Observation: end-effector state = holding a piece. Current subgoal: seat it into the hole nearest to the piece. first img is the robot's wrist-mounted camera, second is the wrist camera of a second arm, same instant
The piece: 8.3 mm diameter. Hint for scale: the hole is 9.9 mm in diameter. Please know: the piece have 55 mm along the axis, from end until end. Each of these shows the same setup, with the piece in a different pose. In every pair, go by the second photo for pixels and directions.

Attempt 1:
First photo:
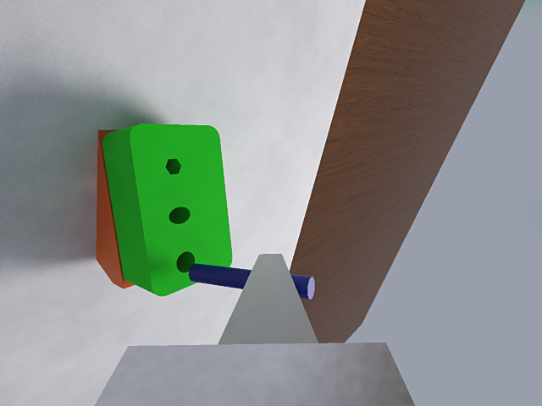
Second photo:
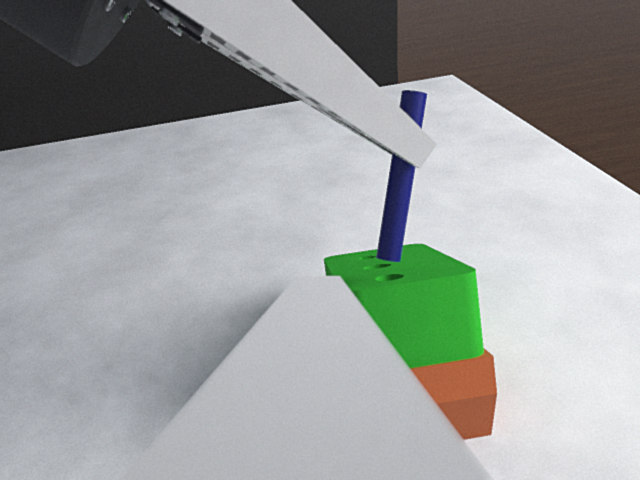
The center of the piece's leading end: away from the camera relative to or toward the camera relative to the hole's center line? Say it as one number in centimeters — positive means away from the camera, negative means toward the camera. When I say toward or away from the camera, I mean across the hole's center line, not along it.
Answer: -0.4
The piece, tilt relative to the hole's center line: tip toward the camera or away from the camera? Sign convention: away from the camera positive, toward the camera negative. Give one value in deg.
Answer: -2
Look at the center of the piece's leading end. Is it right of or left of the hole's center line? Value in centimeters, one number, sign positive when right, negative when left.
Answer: 0.0
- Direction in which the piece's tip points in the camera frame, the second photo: [-0.14, 0.98, 0.12]

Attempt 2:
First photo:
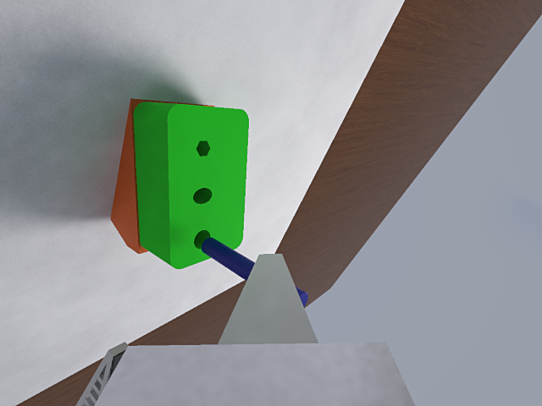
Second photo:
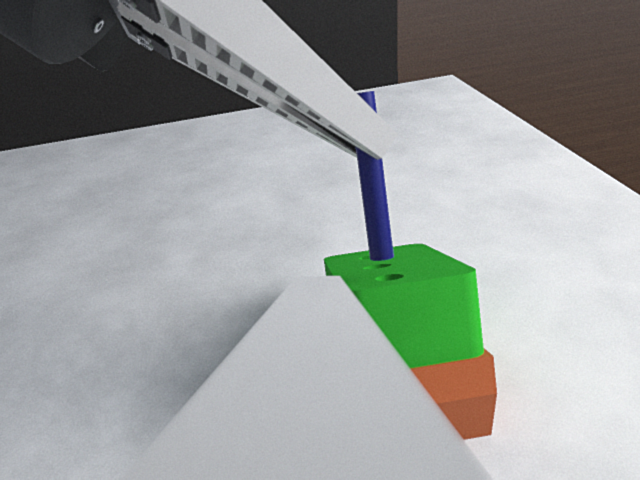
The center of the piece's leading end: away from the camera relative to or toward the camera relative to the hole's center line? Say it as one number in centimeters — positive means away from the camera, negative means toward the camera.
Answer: 0.0
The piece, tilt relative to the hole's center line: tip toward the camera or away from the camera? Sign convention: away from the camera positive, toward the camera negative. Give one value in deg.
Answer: +4
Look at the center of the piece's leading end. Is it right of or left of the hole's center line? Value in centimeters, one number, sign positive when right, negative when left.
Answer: -0.2
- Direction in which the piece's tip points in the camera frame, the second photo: [0.14, 0.97, 0.20]

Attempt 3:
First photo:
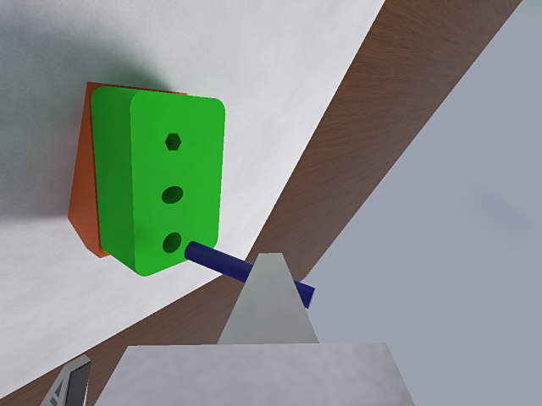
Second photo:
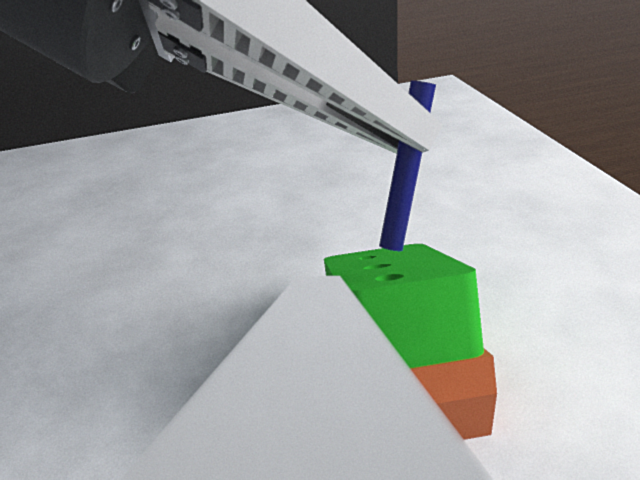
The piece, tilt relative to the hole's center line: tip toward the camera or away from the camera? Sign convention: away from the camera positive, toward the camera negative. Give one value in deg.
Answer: +3
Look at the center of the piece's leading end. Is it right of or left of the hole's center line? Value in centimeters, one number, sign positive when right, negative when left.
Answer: +0.2
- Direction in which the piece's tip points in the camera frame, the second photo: [-0.16, 0.96, 0.21]

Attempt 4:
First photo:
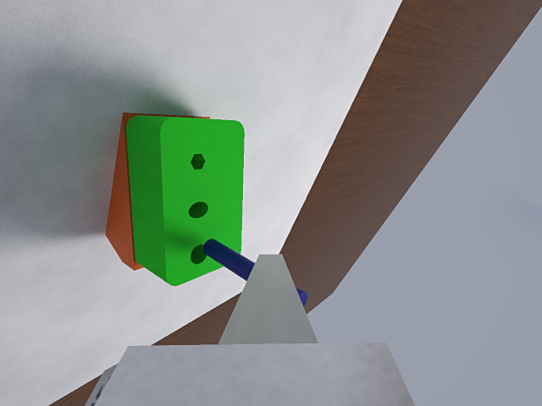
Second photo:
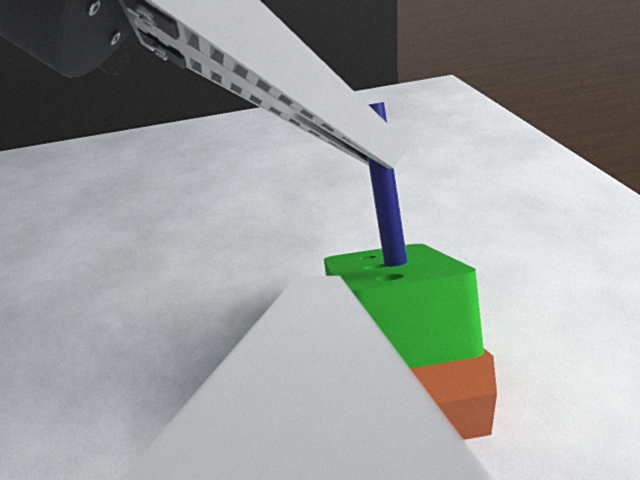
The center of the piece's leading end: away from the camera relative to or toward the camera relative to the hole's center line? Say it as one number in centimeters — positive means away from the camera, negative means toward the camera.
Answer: +0.5
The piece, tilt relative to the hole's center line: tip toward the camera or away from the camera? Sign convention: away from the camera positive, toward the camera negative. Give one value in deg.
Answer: +4
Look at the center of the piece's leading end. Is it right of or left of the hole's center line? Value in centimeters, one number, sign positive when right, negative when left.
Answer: +0.3
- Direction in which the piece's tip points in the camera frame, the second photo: [0.17, 0.96, 0.20]
